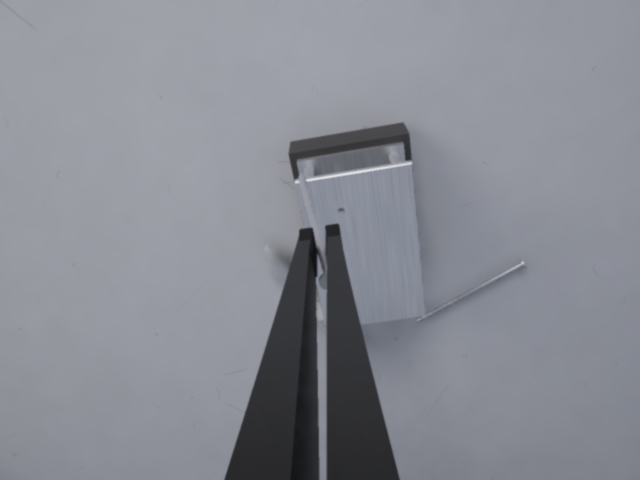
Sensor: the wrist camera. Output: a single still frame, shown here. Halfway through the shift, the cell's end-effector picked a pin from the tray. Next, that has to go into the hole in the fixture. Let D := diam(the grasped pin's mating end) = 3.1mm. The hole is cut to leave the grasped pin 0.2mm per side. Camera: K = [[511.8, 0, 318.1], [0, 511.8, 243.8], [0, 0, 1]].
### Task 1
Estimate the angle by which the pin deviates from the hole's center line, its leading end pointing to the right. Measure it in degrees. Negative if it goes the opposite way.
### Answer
-8
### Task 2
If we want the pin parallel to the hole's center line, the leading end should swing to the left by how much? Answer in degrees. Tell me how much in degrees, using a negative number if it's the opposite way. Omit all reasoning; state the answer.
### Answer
-8
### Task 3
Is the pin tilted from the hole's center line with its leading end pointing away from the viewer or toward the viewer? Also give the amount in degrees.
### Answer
toward, 4°
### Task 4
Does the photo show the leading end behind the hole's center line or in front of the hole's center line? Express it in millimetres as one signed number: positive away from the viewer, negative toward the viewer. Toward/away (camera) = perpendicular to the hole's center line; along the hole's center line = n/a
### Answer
-22.9
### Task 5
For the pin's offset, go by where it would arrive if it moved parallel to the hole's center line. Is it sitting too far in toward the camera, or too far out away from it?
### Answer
Too far in toward the camera
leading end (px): (300, 173)
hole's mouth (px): (341, 211)
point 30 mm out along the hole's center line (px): (344, 242)
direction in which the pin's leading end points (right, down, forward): [-0.15, -0.54, 0.83]
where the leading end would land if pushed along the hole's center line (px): (301, 165)
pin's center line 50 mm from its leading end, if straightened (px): (296, 226)
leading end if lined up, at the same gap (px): (342, 220)
